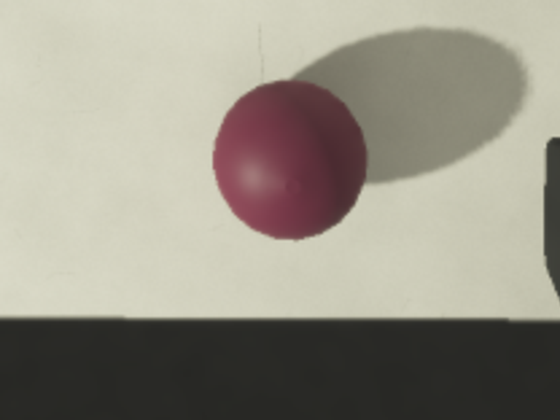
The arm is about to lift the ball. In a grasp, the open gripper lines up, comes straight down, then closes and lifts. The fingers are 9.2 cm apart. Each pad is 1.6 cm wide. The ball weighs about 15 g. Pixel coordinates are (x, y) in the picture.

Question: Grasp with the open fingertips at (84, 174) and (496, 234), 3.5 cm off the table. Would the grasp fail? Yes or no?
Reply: Yes
